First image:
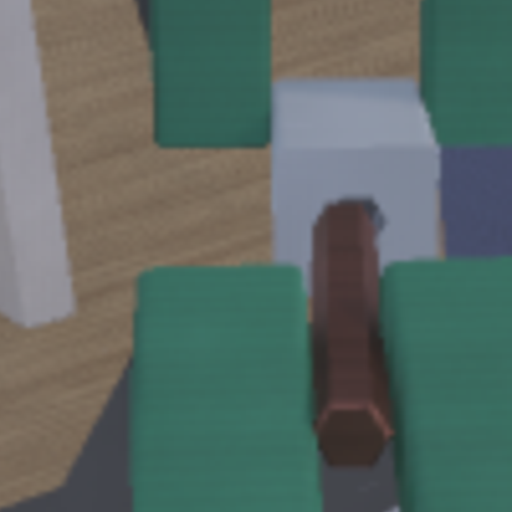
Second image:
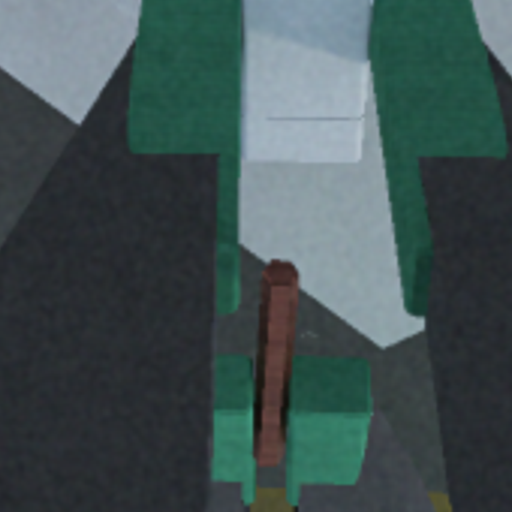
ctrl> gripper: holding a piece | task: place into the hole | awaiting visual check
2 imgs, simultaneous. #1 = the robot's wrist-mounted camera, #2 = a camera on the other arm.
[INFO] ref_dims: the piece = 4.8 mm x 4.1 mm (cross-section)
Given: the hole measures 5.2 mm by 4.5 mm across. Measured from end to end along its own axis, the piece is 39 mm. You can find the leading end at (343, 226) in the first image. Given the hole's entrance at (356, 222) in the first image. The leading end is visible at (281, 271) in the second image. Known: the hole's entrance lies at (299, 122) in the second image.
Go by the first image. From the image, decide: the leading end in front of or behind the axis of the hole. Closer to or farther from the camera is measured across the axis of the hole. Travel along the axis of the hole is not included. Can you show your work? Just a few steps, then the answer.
The first image: leading end at (343, 226), hole at (356, 222)
The second image: leading end at (281, 271), hole at (299, 122)
Let g be the gap along the axis, d the offset away from the first image's camera, and s the offset to the right in the first image
s ≈ -1.0 mm
In the first image it looks 0.2 mm out along the axis: 0.31 g + 0.95 d + 0.01 s = 0.2
In the second image it looks 18.4 mm out along the axis: 0.73 g - 0.68 d + 0.06 s = 18.4
Solving: g = 19.6 mm, d = -6.2 mm
So: in front
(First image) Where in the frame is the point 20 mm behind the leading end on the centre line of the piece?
(346, 320)
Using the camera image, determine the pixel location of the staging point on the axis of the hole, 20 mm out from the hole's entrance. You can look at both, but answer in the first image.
(368, 303)
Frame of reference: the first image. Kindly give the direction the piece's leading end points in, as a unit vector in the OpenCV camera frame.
[0.05, -0.30, 0.95]
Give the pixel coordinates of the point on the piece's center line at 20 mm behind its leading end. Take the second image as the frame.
(273, 371)
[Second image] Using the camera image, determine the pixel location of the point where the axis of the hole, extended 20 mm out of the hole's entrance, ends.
(294, 236)
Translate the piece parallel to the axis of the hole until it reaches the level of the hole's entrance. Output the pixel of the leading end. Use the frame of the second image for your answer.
(284, 157)
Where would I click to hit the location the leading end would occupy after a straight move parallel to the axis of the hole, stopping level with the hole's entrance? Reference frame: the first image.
(333, 154)
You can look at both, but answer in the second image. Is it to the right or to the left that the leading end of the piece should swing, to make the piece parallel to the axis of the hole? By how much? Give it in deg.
2° left
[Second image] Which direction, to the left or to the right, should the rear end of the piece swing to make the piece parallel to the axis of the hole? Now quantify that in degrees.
2° right
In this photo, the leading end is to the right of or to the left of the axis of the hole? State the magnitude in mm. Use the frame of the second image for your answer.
1.6 mm left
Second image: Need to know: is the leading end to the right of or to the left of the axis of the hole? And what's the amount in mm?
1.6 mm left
